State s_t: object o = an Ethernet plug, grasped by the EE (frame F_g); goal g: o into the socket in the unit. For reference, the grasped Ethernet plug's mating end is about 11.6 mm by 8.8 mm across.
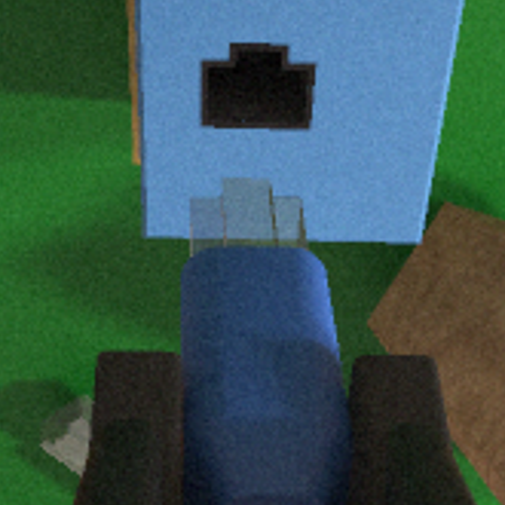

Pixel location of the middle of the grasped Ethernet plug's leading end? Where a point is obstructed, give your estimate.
[244, 224]
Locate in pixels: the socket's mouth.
[257, 95]
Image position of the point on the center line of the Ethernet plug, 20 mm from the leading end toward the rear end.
[254, 339]
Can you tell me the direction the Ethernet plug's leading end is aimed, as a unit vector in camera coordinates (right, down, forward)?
[-0.06, -0.74, 0.67]
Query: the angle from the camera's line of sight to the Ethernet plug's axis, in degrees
32
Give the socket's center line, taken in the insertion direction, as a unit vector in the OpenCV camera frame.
[-0.03, -0.78, 0.63]
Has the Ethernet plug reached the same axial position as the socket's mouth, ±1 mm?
no
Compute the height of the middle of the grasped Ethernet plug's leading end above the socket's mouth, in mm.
28
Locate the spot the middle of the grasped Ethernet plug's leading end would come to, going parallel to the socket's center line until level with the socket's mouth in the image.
[239, 88]
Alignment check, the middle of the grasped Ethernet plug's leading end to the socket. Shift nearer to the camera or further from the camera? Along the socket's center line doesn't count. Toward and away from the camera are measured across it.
further
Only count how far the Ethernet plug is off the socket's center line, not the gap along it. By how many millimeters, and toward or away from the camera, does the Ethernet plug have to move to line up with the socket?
1 mm away from the camera.
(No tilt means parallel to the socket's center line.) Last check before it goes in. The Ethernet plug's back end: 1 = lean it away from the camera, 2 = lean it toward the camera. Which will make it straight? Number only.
1
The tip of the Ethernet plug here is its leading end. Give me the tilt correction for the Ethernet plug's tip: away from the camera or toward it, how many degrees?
Toward the camera, 3°
